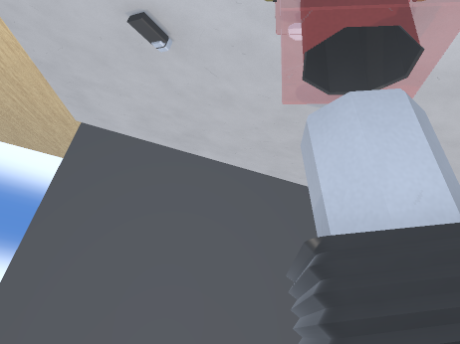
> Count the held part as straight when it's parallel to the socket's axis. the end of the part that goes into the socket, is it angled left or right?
left
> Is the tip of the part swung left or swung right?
It's swung left.
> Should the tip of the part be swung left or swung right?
It should be swung right.
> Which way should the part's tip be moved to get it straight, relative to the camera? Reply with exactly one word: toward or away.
toward
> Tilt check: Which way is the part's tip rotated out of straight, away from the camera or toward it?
The tip is rotated 5° away from the camera.
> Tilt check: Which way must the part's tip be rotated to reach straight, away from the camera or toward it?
The tip must be rotated 5° toward the camera.
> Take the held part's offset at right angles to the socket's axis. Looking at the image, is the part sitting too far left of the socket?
Yes
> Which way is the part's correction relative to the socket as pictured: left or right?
Right
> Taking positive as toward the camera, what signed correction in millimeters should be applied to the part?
-1.3 mm
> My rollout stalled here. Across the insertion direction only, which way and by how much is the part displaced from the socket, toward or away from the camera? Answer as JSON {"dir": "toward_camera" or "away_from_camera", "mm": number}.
{"dir": "toward_camera", "mm": 1.3}
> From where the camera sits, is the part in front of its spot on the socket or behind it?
in front
